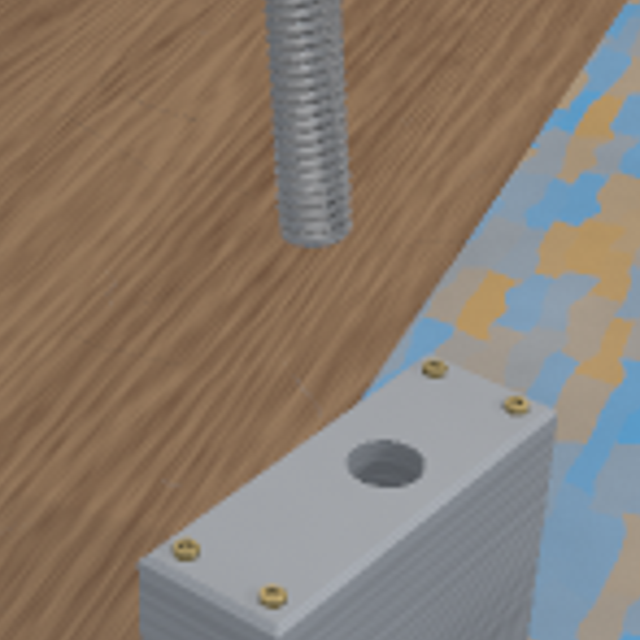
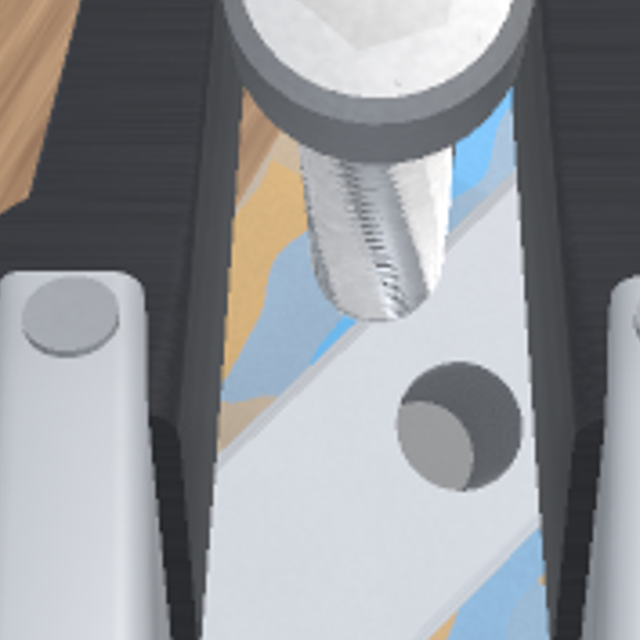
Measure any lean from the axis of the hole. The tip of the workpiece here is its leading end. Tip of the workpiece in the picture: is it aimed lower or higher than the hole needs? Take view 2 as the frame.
lower
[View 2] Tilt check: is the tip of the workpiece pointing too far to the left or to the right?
right
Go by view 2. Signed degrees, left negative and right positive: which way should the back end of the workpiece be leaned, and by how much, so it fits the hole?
+4°
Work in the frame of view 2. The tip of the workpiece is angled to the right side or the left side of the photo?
It is angled to the right side.
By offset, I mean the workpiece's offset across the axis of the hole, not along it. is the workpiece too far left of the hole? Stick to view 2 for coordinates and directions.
yes
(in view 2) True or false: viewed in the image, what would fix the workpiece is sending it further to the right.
True
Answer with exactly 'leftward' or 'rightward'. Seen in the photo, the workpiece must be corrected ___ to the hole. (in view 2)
rightward
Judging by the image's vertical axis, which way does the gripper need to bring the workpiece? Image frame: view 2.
Down
